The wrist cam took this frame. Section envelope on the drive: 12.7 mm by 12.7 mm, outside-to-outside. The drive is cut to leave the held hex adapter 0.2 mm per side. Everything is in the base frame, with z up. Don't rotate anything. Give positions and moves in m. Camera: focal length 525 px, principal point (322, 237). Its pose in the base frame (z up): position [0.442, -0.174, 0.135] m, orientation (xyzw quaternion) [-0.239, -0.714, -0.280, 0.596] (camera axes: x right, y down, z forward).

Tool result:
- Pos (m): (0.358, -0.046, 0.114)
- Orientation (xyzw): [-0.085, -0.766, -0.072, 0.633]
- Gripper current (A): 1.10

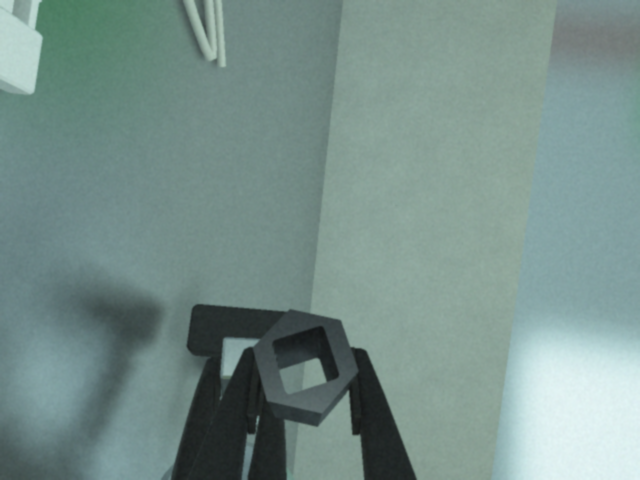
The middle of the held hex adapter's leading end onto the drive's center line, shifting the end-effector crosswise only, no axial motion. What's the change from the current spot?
(-0.003, -0.006, -0.020)
